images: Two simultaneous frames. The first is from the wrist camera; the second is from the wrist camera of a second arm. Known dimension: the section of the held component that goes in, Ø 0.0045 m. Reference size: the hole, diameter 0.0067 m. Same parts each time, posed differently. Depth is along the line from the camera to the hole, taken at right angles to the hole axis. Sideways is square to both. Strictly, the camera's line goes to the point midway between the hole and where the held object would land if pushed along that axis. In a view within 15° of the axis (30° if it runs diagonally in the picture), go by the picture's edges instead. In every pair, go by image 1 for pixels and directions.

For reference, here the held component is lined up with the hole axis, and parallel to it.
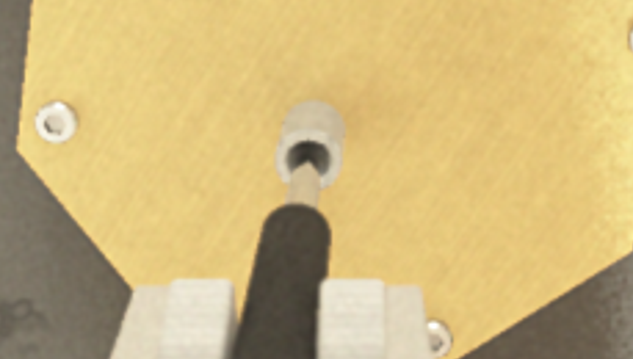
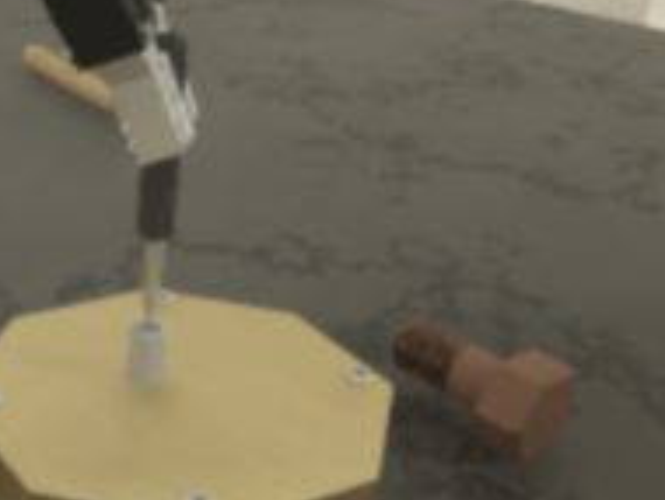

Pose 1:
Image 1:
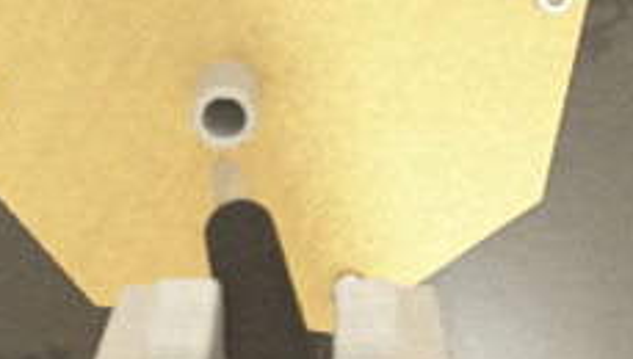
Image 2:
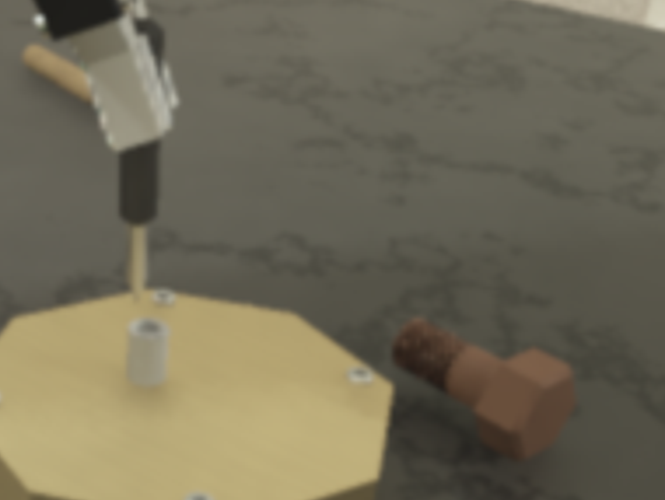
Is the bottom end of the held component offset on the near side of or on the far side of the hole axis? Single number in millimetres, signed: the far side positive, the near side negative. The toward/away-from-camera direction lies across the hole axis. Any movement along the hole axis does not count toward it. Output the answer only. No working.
3.5

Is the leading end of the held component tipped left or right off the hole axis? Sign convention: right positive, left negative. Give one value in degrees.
-8

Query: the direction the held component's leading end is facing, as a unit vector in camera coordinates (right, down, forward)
[-0.23, -0.29, 0.93]

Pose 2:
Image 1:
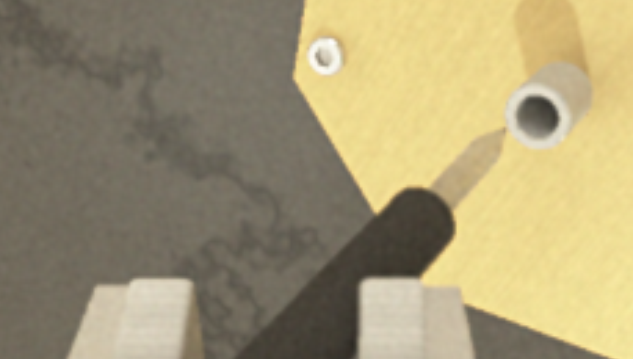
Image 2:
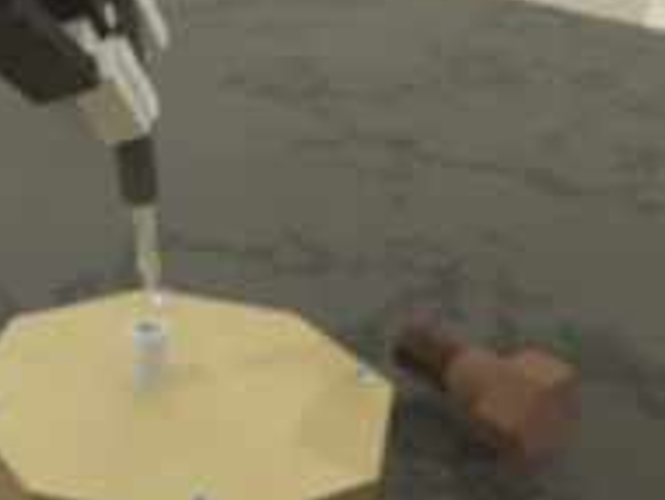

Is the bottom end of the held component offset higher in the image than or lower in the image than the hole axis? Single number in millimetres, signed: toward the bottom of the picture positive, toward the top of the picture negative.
-0.2

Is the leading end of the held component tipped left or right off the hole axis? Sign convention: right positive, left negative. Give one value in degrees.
6

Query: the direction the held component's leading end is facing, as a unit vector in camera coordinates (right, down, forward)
[0.48, -0.38, 0.80]

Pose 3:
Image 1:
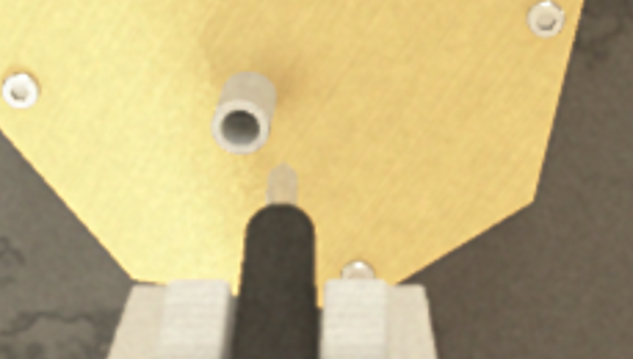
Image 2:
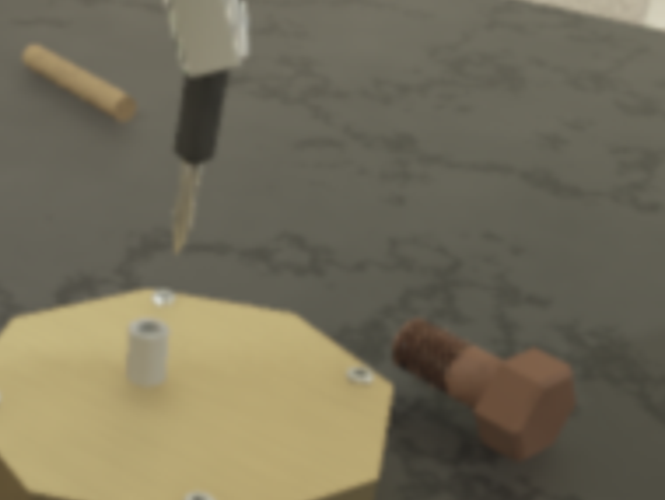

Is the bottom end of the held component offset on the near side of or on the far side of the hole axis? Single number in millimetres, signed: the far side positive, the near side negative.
-7.8

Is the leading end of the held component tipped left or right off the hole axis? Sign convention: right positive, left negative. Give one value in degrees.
-2

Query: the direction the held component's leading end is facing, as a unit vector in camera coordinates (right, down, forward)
[-0.08, -0.26, 0.96]

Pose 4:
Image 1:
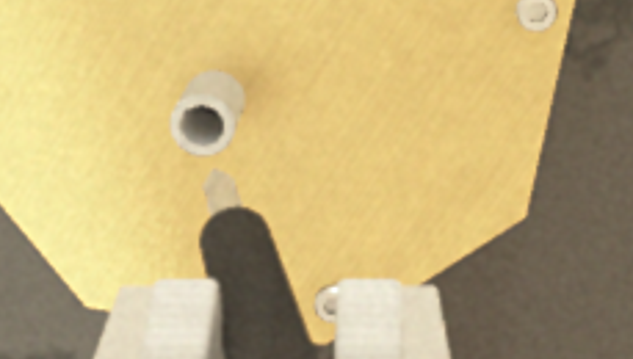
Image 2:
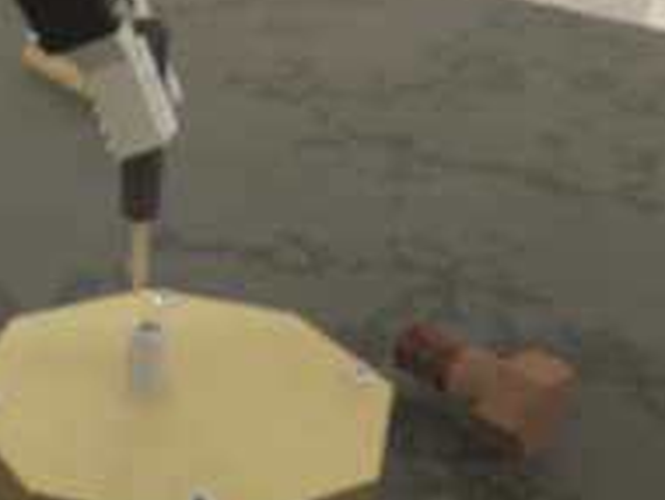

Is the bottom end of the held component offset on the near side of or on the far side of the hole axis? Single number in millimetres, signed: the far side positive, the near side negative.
1.7

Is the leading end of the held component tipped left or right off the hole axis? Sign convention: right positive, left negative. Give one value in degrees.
-13

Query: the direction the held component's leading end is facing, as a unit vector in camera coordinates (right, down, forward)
[-0.25, -0.24, 0.94]
